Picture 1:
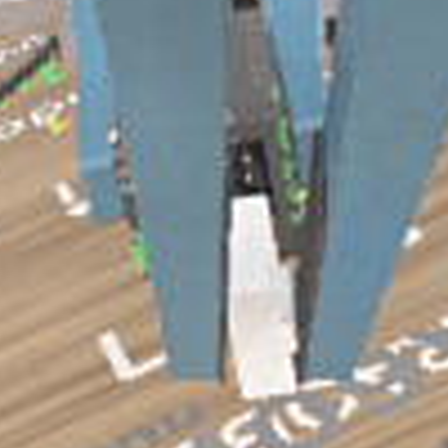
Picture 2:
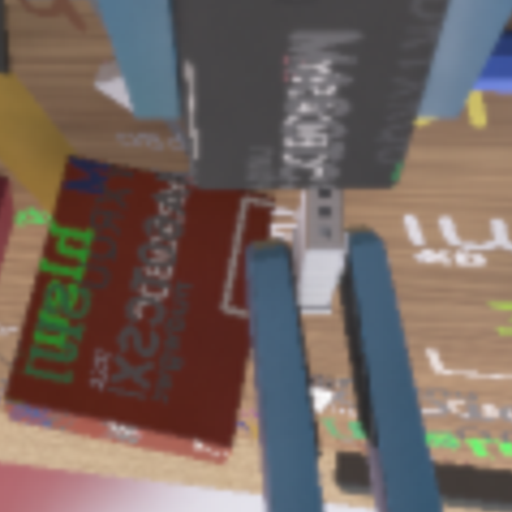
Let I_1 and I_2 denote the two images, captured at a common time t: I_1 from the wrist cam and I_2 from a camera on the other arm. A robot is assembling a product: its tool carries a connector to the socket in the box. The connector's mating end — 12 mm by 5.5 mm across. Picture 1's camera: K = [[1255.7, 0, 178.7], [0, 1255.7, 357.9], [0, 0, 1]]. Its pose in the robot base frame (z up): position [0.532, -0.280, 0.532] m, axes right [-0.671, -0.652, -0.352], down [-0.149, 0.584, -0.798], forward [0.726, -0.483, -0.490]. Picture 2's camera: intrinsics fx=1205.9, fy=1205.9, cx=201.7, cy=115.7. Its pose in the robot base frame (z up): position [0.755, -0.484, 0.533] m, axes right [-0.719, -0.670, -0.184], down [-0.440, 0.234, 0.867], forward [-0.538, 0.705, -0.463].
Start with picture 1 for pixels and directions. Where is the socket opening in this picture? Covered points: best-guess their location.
(249, 182)

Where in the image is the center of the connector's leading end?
(251, 240)

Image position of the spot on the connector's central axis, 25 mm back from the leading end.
(260, 344)

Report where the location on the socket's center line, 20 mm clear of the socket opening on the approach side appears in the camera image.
(258, 244)

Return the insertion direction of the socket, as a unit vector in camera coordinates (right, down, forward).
[-0.01, -0.53, 0.85]

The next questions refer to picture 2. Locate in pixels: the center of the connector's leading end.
(324, 212)

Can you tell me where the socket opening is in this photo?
(341, 116)

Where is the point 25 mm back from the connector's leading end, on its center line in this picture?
(311, 272)

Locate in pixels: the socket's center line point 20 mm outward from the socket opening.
(330, 183)

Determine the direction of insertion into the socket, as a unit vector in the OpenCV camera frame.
[-0.03, -0.47, -0.88]

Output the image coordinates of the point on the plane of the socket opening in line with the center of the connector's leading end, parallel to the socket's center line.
(337, 136)

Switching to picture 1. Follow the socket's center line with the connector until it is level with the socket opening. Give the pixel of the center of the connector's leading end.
(242, 165)

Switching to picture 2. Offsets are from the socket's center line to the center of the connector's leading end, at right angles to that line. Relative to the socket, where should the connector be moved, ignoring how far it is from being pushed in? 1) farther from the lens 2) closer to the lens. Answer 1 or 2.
1

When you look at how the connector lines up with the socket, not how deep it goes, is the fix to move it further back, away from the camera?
Yes

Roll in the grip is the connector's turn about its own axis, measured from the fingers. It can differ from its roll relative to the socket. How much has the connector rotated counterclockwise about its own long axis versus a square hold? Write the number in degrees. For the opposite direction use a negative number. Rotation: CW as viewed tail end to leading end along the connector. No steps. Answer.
11.1

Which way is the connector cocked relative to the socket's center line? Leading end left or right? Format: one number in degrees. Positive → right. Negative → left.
1.4

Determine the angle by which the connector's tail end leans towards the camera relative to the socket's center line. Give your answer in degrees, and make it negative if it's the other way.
-0.5
